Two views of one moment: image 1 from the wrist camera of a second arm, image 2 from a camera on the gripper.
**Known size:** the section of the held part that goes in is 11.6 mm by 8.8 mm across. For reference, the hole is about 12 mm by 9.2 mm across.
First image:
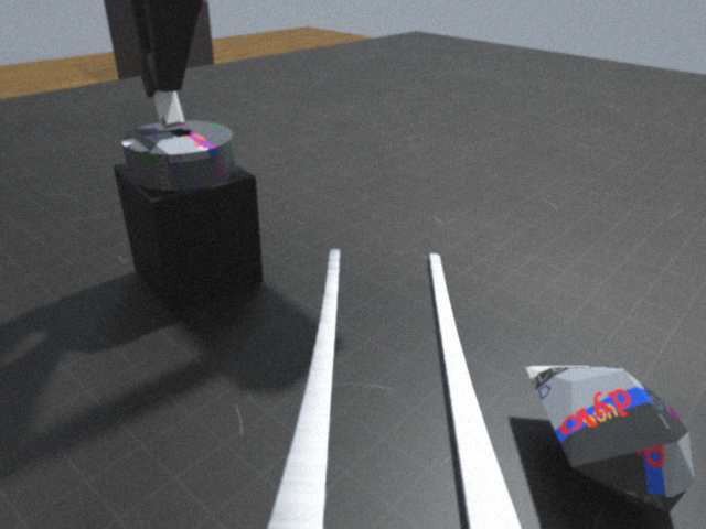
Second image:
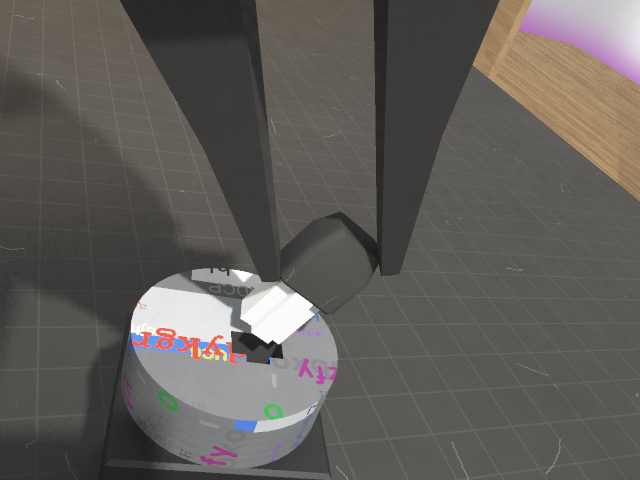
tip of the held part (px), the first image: (171, 125)
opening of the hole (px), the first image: (179, 132)
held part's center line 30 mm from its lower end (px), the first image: (152, 58)
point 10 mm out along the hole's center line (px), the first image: (176, 110)
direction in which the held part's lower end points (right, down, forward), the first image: [0.24, 0.96, 0.16]
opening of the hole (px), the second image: (257, 344)
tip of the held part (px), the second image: (259, 322)
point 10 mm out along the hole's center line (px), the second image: (268, 313)
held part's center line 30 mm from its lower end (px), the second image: (352, 242)
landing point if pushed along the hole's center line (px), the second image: (255, 334)
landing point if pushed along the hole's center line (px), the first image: (173, 133)
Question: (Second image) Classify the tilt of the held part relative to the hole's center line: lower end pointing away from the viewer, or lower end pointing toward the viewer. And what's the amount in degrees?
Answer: toward, 7°
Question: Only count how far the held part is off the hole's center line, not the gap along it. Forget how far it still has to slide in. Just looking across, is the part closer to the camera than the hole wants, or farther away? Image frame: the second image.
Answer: farther away
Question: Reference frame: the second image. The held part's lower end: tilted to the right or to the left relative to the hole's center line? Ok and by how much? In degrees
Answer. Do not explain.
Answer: left, 26°
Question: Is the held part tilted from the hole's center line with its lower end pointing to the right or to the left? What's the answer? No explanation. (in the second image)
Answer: left
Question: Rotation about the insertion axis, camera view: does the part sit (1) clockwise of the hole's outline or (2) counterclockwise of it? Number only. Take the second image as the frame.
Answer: 1
